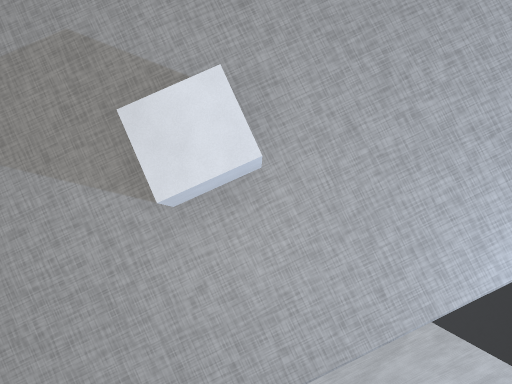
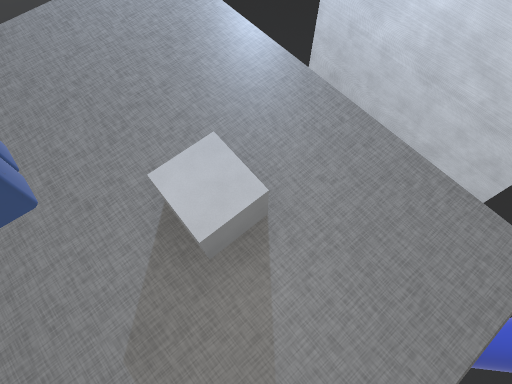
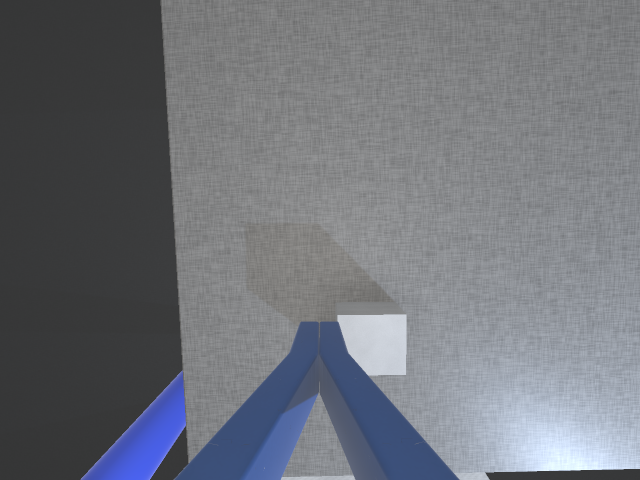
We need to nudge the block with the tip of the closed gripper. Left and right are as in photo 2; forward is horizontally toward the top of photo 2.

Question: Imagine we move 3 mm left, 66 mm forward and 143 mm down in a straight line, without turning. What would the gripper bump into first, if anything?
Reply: The block
